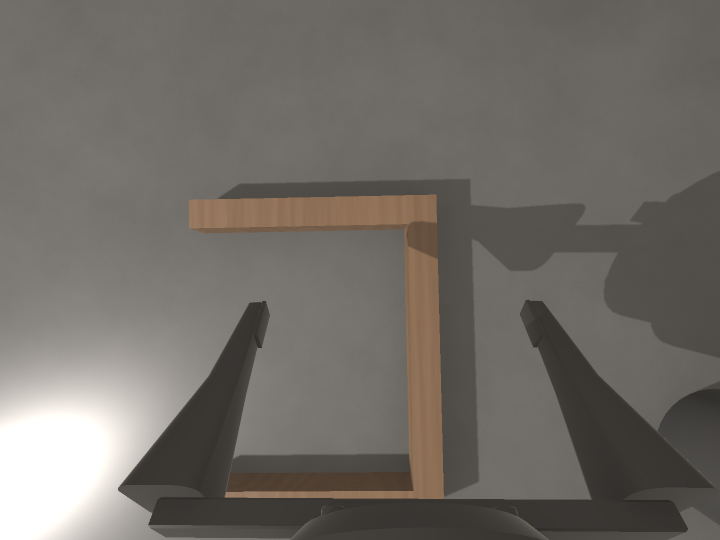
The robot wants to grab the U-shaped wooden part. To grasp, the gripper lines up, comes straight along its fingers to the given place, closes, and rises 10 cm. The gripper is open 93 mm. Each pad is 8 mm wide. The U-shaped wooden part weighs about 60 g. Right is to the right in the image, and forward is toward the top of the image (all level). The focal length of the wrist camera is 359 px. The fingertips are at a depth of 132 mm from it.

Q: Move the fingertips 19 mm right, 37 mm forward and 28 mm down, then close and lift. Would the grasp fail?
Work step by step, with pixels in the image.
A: Open fingertips: [327, 220] and [536, 218]
Their height above the table: 39 mm
Way in: clear.
Between the pads: nothing. They close 26 mm short of it.
Answer: Yes.

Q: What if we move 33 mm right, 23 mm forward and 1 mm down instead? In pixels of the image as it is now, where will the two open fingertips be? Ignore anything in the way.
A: [357, 246] and [609, 244]

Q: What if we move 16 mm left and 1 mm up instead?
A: [223, 307] and [478, 306]
